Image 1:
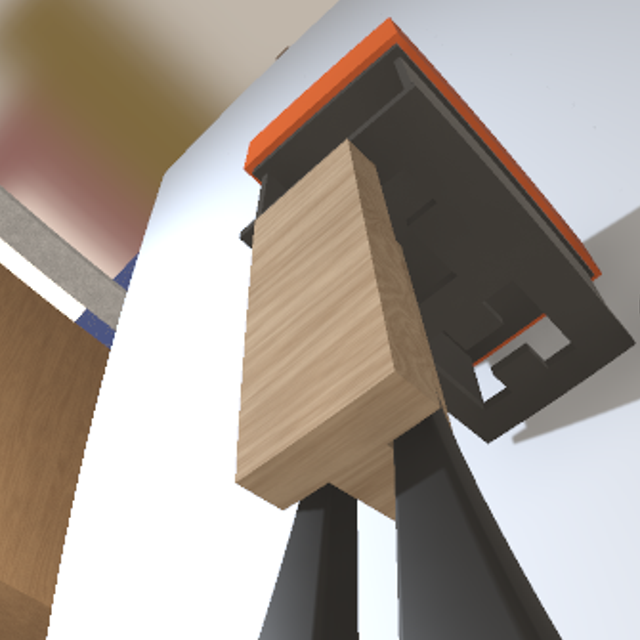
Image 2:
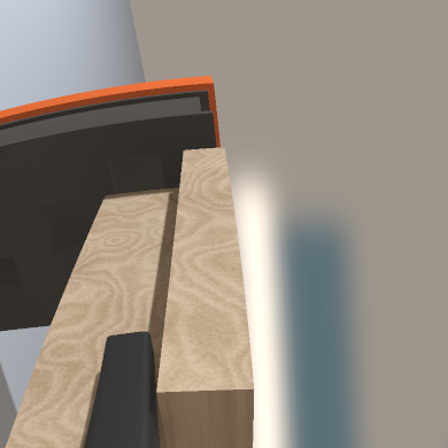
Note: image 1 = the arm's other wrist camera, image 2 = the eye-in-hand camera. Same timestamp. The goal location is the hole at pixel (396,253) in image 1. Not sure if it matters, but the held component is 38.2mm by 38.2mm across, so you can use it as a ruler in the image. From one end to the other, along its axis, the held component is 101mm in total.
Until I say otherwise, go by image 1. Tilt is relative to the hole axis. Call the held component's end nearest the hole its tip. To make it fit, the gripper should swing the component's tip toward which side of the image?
Right
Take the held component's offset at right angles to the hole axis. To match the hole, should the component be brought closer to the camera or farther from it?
Farther
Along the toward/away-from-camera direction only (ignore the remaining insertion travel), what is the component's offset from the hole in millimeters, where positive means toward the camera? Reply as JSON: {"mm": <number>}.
{"mm": 16.1}
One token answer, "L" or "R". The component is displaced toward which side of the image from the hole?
L
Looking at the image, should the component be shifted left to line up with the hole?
No
